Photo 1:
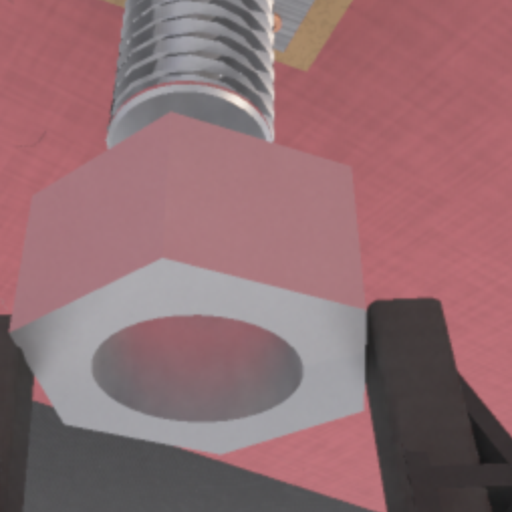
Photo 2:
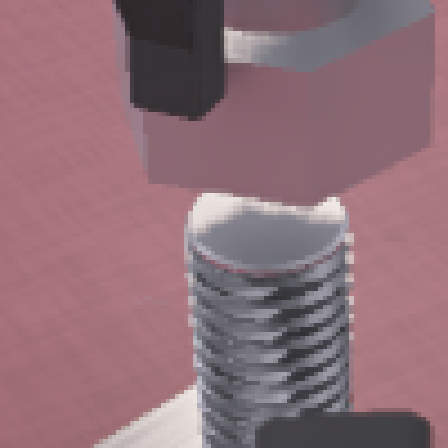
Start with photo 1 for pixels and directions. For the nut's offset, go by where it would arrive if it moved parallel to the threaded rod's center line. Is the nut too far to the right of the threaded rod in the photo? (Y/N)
Y
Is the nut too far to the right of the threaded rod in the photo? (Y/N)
Y
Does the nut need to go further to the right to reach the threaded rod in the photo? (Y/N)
N
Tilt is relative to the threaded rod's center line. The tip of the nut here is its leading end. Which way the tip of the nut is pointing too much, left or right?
It points too much to the left.
